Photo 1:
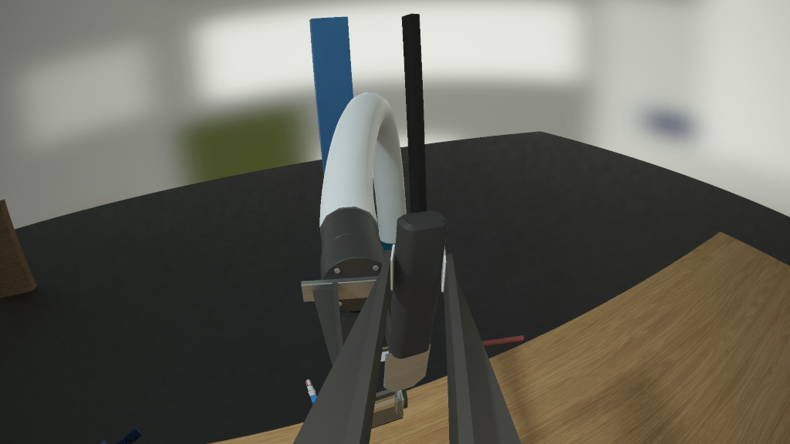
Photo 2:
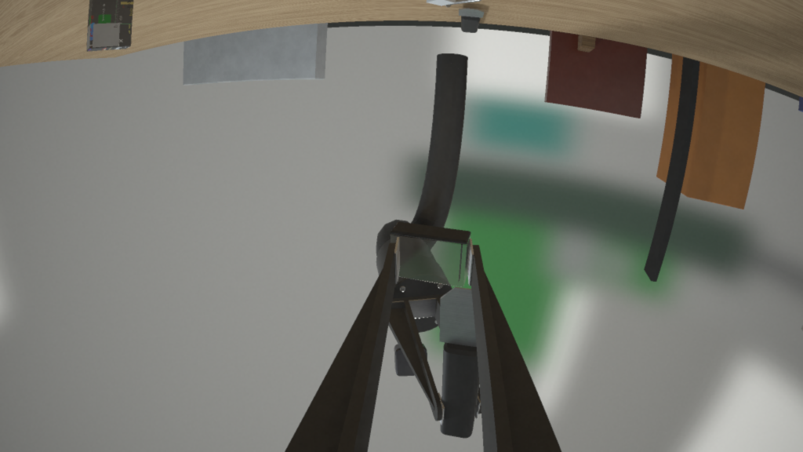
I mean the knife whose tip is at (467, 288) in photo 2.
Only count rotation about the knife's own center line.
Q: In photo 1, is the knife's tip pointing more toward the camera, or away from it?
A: Away

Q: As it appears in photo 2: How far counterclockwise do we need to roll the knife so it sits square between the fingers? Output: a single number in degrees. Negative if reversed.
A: +27

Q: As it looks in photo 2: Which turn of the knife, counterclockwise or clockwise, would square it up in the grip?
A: Counterclockwise
